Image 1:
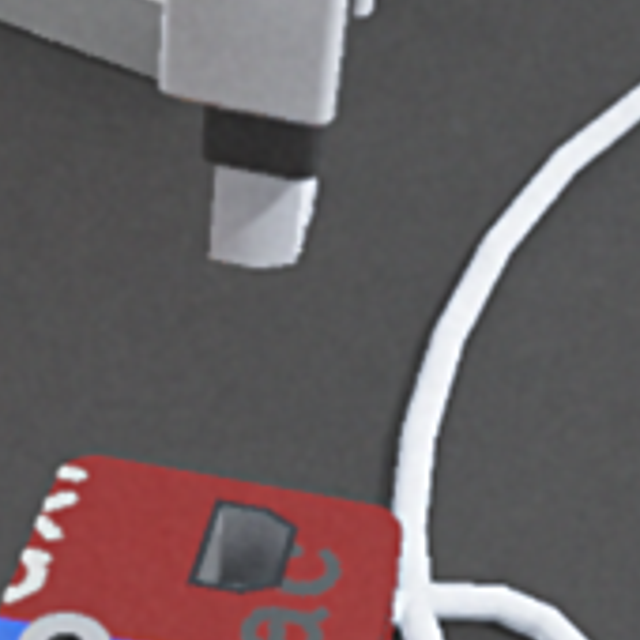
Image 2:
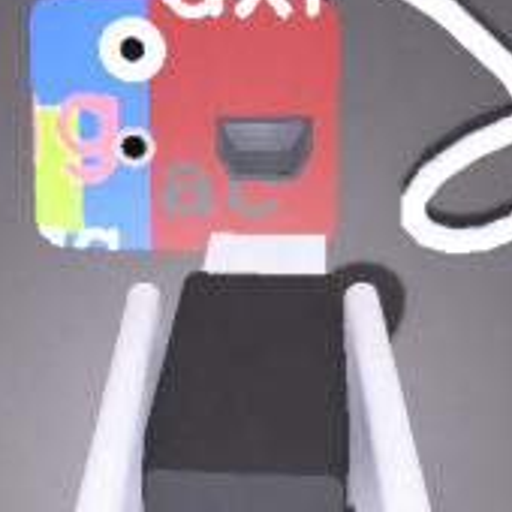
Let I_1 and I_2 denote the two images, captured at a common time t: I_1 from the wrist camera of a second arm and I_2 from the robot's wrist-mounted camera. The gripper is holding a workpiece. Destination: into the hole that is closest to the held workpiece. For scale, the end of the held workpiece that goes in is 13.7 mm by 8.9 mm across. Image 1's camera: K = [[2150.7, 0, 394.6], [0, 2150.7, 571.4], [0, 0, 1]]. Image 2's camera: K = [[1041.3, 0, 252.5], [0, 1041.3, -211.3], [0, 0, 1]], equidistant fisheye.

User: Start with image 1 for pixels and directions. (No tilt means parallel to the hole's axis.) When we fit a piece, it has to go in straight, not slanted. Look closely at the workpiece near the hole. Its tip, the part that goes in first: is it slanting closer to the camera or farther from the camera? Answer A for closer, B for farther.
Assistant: B
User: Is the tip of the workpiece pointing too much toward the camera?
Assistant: No
